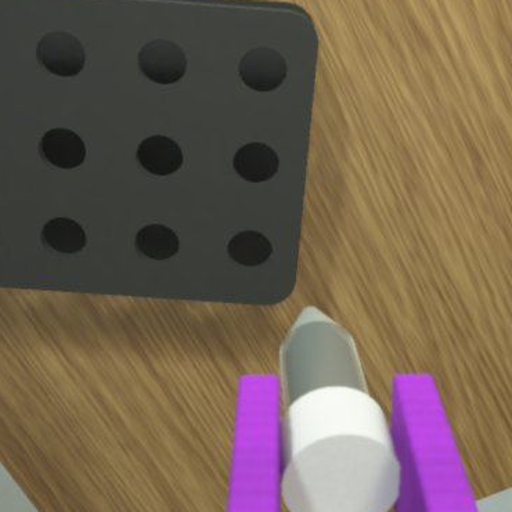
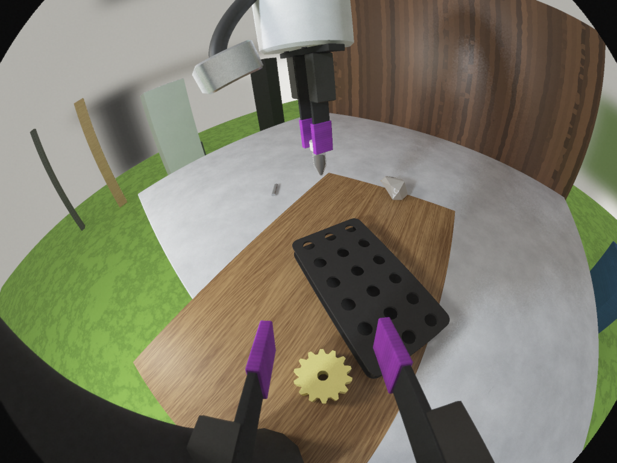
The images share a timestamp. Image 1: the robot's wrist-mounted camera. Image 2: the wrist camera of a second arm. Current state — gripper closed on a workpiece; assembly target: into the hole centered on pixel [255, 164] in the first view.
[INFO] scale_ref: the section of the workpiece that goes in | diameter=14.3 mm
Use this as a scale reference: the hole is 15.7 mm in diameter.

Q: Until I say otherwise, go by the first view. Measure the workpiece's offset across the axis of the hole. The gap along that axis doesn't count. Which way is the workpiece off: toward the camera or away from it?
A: Toward the camera, 2 mm.
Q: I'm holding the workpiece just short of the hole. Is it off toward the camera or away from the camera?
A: It's off toward the camera.
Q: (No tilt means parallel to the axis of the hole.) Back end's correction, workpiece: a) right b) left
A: b
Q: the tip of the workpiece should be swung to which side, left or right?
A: right
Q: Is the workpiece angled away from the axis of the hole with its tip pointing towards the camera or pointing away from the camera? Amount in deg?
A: away, 1°
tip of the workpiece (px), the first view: (310, 314)
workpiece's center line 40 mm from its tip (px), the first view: (340, 476)
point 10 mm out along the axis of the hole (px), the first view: (254, 176)
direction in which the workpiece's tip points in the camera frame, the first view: [-0.06, -0.25, 0.96]
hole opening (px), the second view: (330, 236)
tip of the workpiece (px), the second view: (321, 175)
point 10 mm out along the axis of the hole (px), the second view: (330, 230)
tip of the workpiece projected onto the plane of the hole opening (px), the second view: (323, 230)
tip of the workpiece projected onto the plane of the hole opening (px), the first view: (298, 160)
